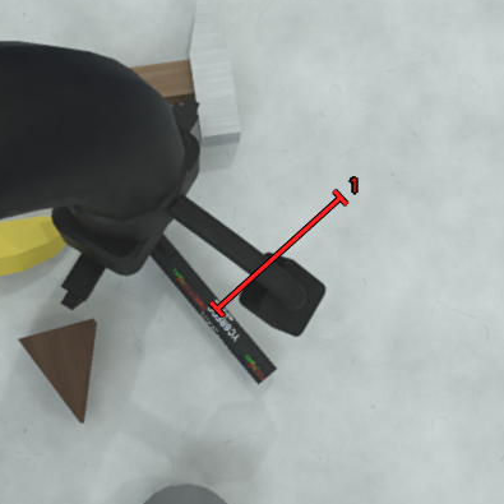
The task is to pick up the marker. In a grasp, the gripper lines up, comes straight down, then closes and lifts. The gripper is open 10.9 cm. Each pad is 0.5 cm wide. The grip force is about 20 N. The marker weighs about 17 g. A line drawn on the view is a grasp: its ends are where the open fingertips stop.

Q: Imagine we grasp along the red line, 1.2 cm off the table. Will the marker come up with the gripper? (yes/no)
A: no
